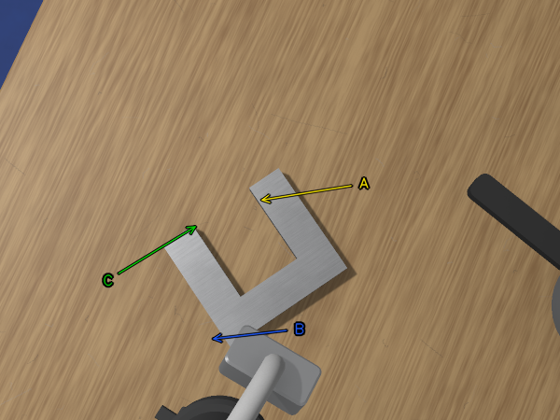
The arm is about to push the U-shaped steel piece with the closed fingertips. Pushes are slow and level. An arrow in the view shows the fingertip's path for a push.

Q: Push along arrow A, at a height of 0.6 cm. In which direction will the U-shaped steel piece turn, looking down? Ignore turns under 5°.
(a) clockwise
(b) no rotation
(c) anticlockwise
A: c
